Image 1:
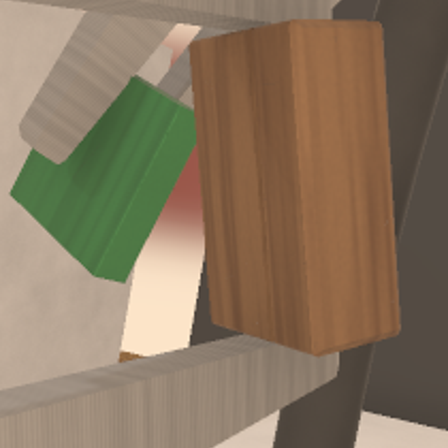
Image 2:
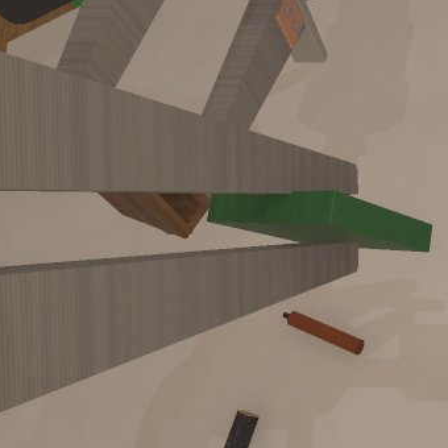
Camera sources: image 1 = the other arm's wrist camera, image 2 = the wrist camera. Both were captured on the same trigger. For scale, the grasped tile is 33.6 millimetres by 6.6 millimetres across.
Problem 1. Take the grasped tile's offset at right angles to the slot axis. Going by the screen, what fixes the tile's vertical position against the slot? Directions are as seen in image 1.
Bring it higher

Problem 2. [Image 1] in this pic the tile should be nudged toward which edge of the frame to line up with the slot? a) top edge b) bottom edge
a

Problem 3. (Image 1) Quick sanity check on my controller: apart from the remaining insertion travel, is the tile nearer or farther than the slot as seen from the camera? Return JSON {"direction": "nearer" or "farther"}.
{"direction": "farther"}

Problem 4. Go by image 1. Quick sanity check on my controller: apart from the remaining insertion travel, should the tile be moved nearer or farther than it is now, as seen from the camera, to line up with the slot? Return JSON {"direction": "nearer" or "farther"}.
{"direction": "nearer"}

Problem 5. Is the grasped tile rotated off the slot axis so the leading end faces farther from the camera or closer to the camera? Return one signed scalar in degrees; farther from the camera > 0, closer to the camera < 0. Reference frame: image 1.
8

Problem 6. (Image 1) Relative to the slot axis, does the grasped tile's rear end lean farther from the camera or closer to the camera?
Closer

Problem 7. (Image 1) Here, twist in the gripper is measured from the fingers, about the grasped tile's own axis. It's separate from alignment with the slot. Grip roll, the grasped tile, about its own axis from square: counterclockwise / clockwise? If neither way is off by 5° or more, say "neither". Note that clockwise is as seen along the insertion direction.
Clockwise

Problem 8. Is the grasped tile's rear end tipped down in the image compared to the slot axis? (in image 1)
No

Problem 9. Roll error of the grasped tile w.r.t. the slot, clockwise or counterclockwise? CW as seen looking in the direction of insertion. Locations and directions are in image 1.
Counterclockwise

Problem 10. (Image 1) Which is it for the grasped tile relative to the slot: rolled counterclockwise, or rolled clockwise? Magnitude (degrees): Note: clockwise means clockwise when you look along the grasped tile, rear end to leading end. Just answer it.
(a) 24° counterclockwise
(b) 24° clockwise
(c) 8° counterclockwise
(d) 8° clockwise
a
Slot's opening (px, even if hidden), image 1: (242, 180)
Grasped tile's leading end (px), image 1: (152, 196)
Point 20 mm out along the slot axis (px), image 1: (182, 177)
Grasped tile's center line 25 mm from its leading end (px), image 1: (90, 148)
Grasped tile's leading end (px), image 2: (266, 221)
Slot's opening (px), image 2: (163, 181)
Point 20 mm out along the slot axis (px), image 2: (220, 200)
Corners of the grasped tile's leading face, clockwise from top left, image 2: (211, 193), (315, 221), (311, 245), (205, 221)
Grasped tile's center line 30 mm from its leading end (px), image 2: (354, 224)
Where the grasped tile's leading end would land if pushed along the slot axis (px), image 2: (170, 189)
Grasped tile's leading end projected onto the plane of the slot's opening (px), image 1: (244, 205)
